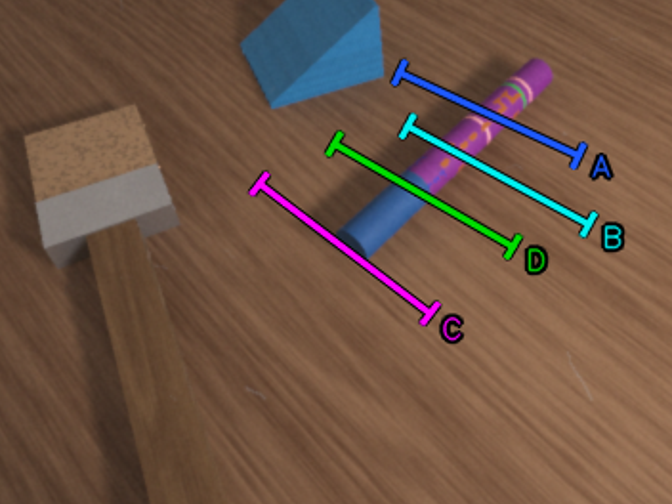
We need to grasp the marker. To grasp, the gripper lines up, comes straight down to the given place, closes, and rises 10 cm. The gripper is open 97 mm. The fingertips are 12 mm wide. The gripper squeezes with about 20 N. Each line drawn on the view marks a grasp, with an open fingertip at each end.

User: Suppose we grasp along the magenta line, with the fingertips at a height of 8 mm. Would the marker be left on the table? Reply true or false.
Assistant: false
